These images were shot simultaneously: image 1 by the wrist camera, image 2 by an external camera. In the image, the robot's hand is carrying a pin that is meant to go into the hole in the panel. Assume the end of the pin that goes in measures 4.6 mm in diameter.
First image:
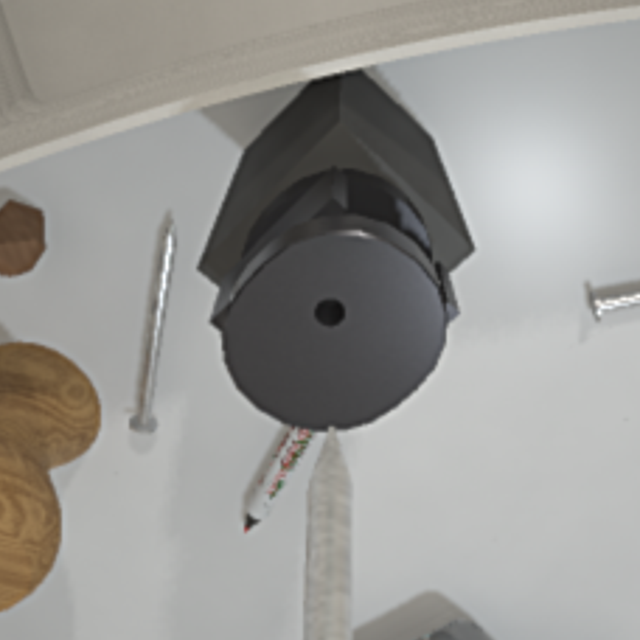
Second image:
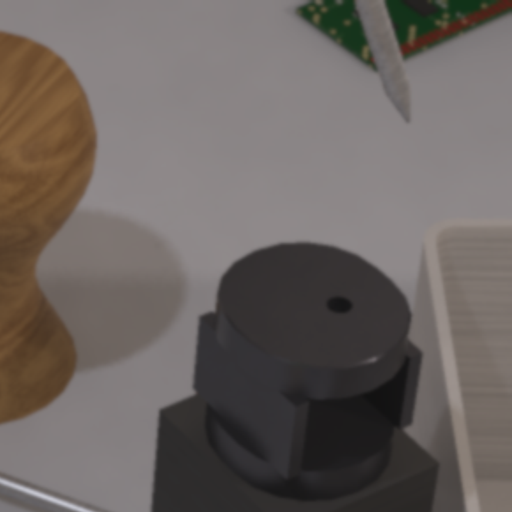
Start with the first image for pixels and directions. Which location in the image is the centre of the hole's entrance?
[329, 312]

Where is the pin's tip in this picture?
[332, 428]

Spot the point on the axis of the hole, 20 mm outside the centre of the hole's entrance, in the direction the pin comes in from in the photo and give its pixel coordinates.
[328, 377]

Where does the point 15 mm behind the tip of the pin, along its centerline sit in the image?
[328, 556]

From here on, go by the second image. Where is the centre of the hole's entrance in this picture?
[339, 305]

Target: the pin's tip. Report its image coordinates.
[408, 121]

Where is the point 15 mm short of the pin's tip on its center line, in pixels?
[385, 51]

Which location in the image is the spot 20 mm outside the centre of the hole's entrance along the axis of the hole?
[350, 220]

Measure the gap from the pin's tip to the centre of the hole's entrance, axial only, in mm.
44

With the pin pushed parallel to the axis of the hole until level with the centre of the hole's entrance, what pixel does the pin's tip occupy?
[381, 314]

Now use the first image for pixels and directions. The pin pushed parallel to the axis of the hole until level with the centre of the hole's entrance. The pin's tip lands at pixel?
[335, 265]

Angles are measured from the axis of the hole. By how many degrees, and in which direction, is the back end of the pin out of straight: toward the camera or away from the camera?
22°, away from the camera

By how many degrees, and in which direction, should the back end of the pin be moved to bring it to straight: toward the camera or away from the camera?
22°, toward the camera

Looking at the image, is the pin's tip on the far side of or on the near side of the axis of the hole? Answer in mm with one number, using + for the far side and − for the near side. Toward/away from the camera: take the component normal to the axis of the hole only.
-8

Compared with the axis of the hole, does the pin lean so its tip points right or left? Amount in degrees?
0 deg

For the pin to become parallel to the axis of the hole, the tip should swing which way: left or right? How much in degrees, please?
0 deg

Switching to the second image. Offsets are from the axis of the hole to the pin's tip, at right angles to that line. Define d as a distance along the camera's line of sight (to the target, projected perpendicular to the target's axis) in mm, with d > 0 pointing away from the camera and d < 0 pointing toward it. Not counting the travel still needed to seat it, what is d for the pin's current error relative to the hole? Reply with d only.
-1

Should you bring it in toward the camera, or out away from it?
Out away from it
